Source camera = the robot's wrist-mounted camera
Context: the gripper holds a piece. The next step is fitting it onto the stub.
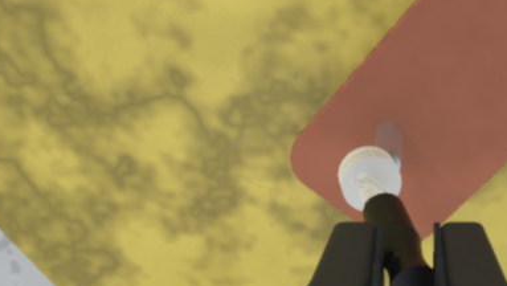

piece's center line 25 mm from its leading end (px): (384, 214)
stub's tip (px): (385, 164)
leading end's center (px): (367, 172)
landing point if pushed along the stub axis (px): (368, 164)
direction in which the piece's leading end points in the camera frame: [-0.23, -0.34, 0.91]
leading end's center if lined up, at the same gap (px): (384, 172)
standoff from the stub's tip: 4.7 mm
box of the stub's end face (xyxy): [371, 151, 400, 177]
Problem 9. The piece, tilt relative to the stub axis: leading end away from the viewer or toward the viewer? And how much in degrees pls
7° away
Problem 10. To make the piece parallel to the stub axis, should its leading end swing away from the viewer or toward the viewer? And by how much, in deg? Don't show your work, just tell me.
7° toward
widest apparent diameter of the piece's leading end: 58 px
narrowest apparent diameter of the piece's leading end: 51 px
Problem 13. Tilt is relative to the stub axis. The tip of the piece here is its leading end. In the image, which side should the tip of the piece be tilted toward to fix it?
Right
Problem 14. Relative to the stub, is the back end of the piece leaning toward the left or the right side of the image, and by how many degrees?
Toward the right side, 14 degrees
